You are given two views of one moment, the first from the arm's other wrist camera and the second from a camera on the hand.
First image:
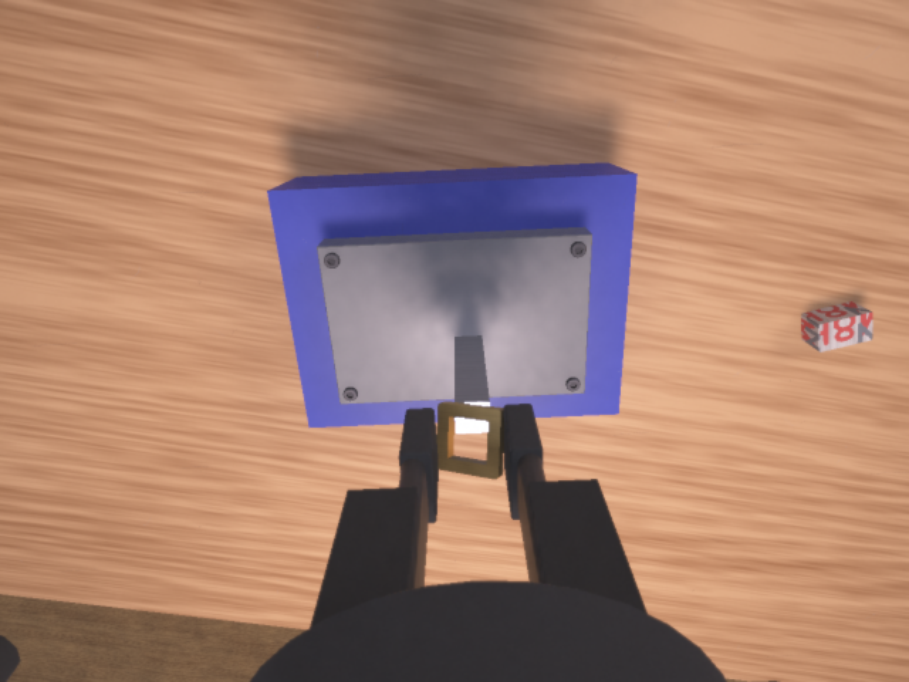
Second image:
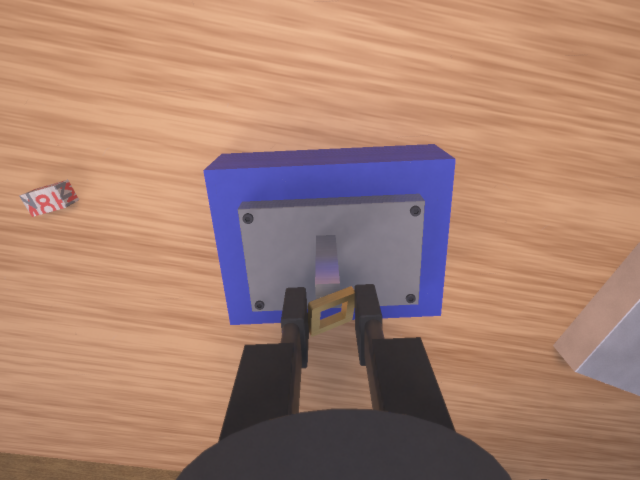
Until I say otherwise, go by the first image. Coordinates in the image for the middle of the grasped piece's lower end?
[472, 437]
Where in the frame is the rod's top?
[472, 417]
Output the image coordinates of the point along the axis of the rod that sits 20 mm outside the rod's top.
[474, 454]
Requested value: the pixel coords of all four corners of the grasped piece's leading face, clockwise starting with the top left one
[443, 400], [505, 407], [503, 476], [441, 465]
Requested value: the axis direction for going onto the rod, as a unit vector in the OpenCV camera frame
[-0.01, -0.38, 0.92]
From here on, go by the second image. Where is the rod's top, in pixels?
[327, 294]
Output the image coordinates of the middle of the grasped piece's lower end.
[329, 308]
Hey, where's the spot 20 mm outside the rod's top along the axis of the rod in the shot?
[328, 320]
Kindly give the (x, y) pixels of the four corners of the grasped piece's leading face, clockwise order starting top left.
[307, 302], [352, 285], [348, 313], [307, 330]
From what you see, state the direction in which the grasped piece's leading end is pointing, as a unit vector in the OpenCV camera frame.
[-0.45, -0.63, 0.64]
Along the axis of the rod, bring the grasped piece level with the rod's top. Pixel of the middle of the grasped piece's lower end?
[328, 294]
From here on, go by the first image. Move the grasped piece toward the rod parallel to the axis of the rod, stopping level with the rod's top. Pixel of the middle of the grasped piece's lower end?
[471, 418]
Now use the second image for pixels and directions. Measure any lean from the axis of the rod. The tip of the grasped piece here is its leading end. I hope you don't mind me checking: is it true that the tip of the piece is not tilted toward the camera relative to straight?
No
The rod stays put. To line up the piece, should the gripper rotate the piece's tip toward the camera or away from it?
Rotate the tip 22° away from the camera.
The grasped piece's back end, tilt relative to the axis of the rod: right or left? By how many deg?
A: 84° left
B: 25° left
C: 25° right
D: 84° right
C
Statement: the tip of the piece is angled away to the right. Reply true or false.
false
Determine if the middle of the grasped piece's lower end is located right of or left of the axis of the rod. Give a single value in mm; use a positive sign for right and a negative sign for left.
0.3
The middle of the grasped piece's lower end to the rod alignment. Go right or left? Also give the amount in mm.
0.3 mm left
